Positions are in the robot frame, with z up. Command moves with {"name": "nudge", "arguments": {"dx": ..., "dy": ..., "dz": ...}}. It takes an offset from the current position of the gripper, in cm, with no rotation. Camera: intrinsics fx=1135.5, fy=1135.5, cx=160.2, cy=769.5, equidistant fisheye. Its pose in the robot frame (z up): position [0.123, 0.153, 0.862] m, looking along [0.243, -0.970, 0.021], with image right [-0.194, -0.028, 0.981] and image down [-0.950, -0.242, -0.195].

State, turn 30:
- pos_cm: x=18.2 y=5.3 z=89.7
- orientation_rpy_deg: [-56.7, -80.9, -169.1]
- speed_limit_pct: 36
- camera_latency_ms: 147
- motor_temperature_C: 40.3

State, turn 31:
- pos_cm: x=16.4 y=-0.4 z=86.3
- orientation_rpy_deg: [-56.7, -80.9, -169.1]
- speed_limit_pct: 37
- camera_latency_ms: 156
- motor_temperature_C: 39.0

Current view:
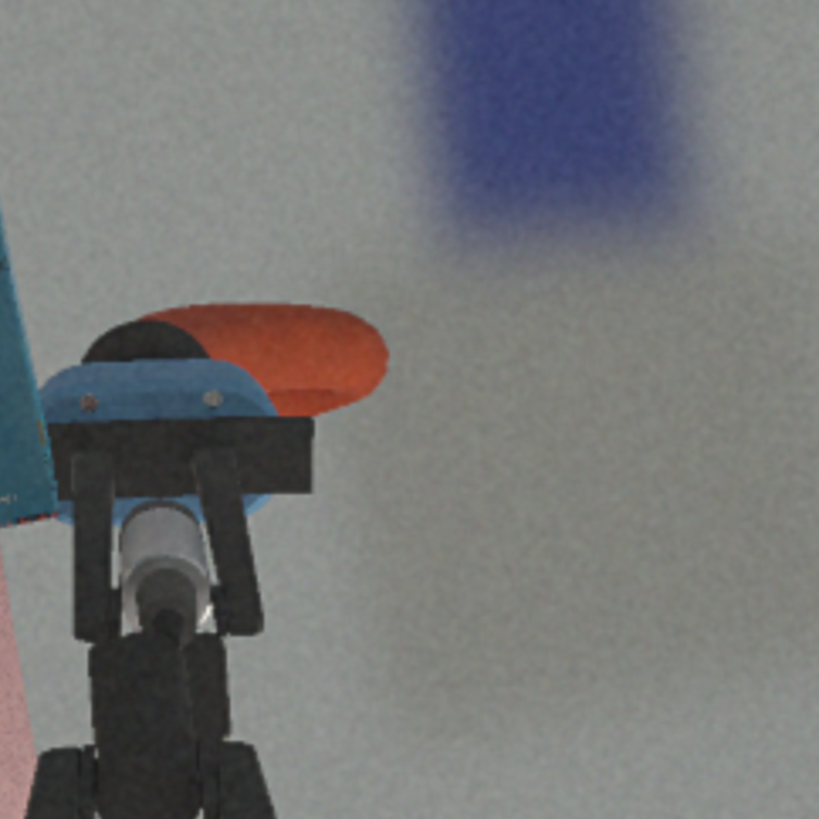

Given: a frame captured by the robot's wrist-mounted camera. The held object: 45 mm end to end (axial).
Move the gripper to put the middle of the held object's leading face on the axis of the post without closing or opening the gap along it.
{"name": "nudge", "arguments": {"dx": 0.2, "dy": 0.3, "dz": 0.5}}
